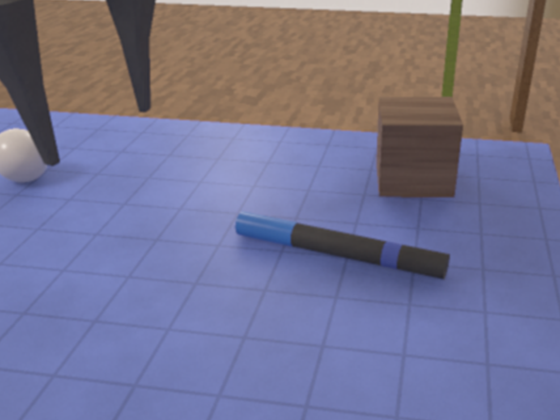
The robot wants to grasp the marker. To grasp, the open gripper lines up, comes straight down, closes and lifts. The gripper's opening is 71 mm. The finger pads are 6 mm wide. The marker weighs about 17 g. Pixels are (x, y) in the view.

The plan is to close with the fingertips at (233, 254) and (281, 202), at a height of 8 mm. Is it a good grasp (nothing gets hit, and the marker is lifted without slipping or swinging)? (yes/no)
yes
